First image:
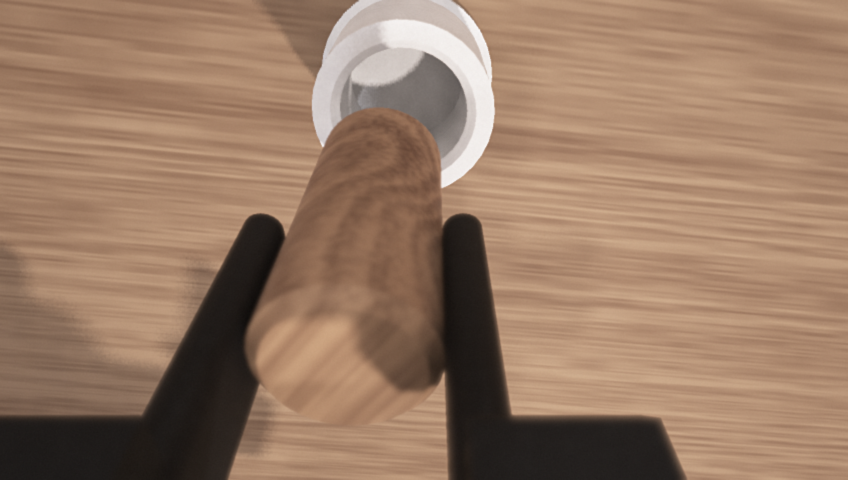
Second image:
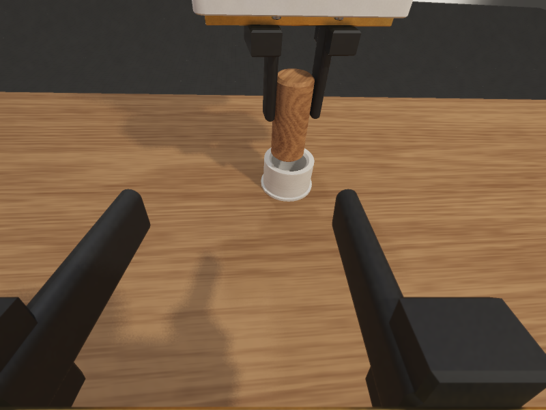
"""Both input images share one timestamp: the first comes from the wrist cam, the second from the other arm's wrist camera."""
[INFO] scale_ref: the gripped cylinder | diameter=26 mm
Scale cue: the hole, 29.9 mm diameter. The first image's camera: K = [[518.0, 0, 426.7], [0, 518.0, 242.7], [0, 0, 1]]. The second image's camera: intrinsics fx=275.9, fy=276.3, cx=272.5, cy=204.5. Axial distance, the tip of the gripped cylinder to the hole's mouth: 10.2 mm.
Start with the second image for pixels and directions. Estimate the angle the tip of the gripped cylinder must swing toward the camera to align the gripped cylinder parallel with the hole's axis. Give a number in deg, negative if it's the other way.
0
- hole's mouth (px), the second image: (289, 158)
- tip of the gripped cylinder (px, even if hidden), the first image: (382, 160)
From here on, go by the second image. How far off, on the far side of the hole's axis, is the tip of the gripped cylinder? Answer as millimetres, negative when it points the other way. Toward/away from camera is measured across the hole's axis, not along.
-7.3
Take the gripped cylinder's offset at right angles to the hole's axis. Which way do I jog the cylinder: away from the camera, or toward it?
away
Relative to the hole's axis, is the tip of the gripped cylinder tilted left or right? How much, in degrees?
1° right
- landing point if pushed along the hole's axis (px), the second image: (285, 163)
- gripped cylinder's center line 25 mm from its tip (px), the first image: (371, 221)
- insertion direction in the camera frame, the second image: [-0.06, 0.68, 0.73]
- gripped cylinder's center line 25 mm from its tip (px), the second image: (289, 125)
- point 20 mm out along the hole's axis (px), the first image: (399, 154)
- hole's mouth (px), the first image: (403, 116)
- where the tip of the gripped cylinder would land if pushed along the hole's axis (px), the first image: (385, 141)
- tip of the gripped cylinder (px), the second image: (287, 153)
